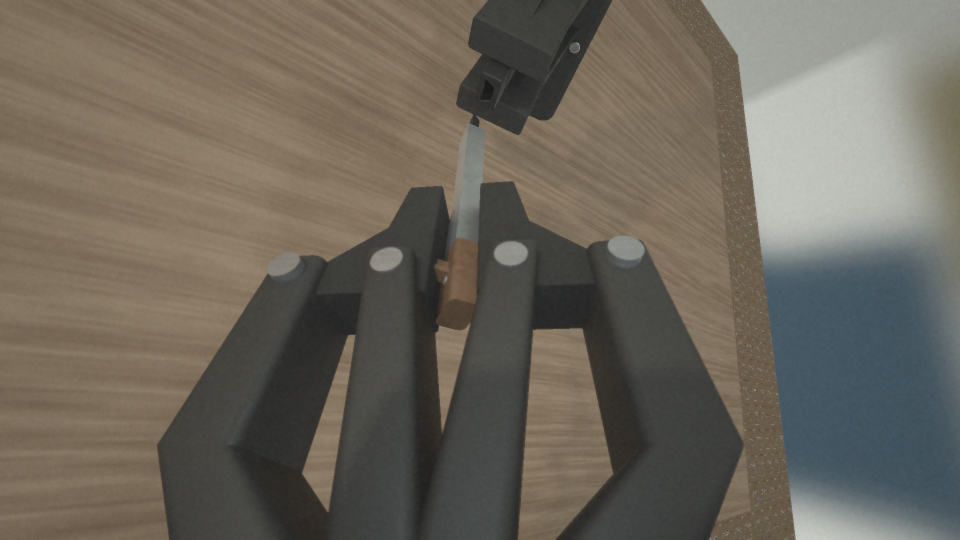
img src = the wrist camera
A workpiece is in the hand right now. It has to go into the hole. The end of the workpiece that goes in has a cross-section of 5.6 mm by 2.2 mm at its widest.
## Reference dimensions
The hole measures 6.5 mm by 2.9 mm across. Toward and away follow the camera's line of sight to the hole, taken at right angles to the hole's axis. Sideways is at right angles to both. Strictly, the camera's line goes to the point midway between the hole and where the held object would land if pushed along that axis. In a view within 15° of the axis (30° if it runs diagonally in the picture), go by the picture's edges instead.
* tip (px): (473, 123)
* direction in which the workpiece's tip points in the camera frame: [0.02, -0.74, 0.67]
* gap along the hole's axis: 8.8 mm
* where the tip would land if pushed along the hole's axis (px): (483, 106)
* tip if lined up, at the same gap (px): (476, 110)
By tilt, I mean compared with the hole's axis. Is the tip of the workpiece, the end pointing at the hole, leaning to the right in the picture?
No
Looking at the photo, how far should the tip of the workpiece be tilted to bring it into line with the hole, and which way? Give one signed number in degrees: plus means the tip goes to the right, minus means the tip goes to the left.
11°
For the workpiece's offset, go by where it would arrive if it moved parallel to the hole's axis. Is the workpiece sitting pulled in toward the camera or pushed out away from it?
Pushed out away from the camera, 4.5 mm.
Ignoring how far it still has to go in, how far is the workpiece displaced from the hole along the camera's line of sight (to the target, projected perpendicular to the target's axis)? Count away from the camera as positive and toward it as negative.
+4.5 mm
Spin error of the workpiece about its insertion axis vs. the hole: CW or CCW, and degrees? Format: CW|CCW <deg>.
CW 8
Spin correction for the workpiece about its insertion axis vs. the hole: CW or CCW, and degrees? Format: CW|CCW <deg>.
CCW 8
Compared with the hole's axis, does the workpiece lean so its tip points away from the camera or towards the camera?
away
